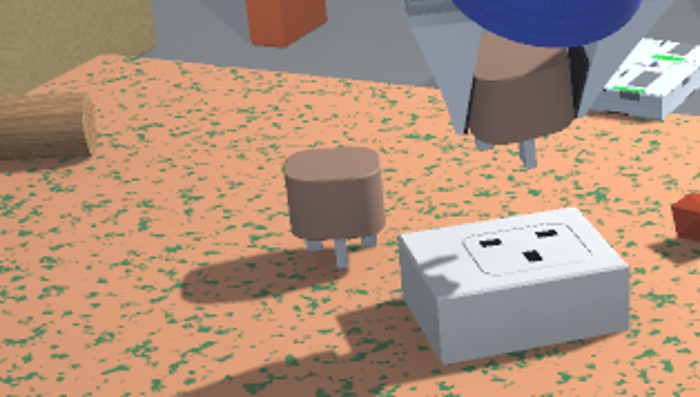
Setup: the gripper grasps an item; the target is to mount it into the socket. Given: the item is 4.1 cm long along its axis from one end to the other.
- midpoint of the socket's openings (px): (526, 248)
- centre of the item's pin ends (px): (522, 153)
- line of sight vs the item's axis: 59 deg
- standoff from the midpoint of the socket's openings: 36 mm
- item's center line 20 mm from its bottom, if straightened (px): (519, 101)
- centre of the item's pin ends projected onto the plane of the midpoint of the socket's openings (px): (526, 243)
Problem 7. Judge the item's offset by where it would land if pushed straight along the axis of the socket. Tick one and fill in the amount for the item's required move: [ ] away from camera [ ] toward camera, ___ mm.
Toward camera, 4 mm
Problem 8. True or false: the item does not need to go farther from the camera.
True
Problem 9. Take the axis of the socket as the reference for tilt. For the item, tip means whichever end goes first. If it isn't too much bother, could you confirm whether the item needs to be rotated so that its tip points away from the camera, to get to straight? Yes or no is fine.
No
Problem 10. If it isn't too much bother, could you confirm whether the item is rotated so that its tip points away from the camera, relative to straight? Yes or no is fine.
Yes
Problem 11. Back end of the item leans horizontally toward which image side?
Left
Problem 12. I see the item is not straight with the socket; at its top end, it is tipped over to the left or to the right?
It is tipped to the left.
